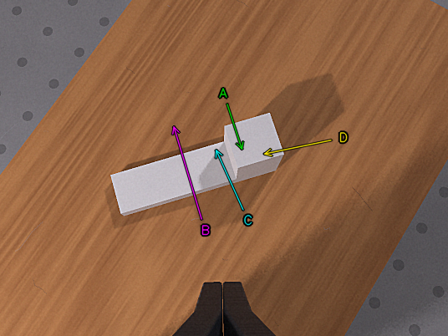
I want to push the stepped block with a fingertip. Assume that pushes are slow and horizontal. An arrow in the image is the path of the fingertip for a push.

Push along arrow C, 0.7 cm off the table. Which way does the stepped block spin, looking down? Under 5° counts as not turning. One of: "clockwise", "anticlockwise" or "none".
anticlockwise
